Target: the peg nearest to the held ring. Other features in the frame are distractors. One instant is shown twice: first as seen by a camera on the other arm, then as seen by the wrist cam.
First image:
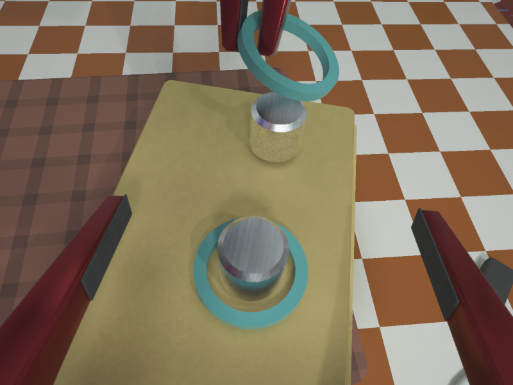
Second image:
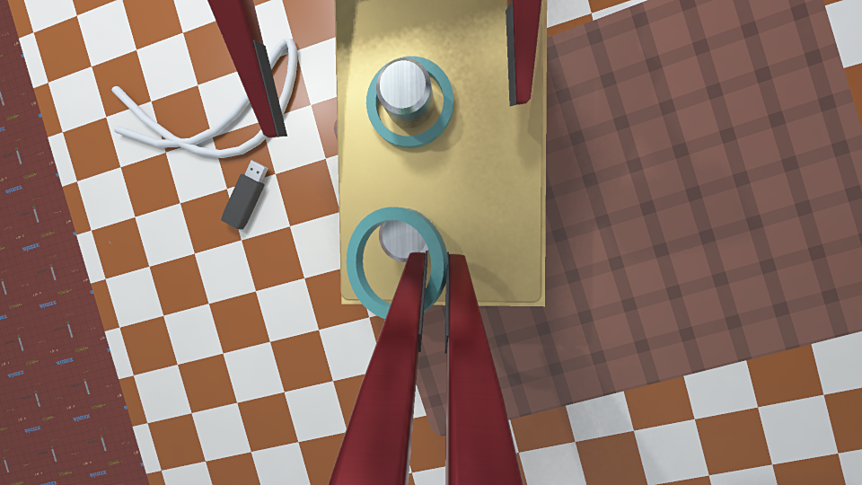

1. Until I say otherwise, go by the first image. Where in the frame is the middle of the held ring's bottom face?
x=287, y=58
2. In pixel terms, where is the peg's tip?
x=279, y=107
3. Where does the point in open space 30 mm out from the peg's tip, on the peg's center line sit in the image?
x=288, y=44
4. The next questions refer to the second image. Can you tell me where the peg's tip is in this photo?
x=404, y=235
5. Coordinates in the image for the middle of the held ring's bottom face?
x=397, y=262
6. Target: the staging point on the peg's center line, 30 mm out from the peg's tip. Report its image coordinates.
x=390, y=237
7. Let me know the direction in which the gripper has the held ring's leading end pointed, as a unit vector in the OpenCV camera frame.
[0.45, -0.03, 0.89]
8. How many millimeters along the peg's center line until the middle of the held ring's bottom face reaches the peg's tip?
16.7 mm
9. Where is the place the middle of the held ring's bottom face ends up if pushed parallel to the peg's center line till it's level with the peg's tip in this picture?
x=404, y=258
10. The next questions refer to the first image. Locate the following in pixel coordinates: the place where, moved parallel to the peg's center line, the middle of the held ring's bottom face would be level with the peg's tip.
x=282, y=91
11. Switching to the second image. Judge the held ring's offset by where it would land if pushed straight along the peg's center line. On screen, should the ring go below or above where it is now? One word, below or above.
above
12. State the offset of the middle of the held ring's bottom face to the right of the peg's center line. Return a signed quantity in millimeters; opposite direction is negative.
0.1
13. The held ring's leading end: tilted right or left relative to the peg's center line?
right
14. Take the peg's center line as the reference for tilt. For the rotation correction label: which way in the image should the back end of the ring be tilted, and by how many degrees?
Right, 21°
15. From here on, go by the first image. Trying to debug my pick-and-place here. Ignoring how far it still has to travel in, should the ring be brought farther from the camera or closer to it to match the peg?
Closer
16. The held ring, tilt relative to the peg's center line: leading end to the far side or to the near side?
far side
